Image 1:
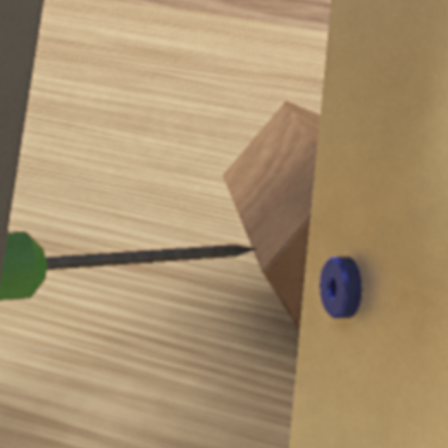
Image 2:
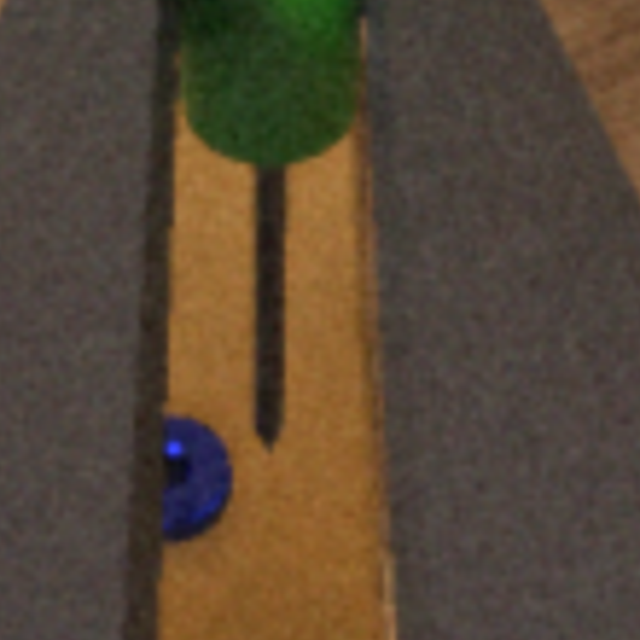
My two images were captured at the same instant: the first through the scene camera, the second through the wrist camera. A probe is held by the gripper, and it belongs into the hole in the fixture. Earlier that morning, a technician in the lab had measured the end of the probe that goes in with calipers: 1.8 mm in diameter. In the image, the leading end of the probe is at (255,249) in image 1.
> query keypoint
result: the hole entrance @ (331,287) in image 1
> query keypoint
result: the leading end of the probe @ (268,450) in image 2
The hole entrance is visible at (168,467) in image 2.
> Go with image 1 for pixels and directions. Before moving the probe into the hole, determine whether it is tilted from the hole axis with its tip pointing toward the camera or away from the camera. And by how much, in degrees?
Toward, 1°
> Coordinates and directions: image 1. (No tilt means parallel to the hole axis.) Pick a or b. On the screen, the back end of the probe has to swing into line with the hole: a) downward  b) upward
b
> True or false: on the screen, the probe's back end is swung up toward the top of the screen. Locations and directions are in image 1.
False
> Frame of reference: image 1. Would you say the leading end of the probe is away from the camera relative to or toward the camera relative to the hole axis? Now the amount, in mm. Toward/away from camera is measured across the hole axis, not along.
Away, 5.4 mm
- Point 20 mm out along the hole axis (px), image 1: (193,293)
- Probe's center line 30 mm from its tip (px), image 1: (40,263)
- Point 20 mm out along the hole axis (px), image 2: (152,294)
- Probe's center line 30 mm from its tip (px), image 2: (269,124)
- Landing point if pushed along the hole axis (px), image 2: (269,518)
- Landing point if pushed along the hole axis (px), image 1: (312,247)
